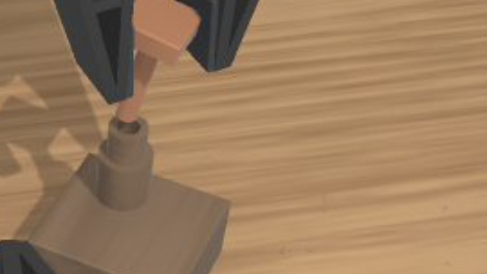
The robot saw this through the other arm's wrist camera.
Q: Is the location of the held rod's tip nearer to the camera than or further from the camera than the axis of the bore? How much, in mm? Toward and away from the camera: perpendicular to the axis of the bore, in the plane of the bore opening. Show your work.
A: Tip at (125, 115), bore at (128, 126)
Gap along the axis ≈ 4.0 mm
Pushed straight in, it lands at (124, 127)
Its miss has a component of 1.5 px nearer to the camera
Scale that way ≈ 2.7 px/mm
Offset = 1.5 / 2.7 = 0.6 mm
Answer: 0.6 mm nearer

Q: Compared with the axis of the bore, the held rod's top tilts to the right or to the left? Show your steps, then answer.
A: Tip at (125, 115)
30 mm back along its center line: (160, 20)
If it were straight, that would be at (135, 13)
The difference has a component of 25.2 px to the right
At about 4.55 px/mm, that's 25.2 / 4.55 = 5.5 mm
Its top leans asin(5.5 / 30) = 11° that way, so its tip points to the left
Answer: Right

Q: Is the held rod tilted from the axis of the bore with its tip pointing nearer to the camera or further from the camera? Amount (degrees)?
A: 3° further
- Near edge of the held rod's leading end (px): (124, 122)
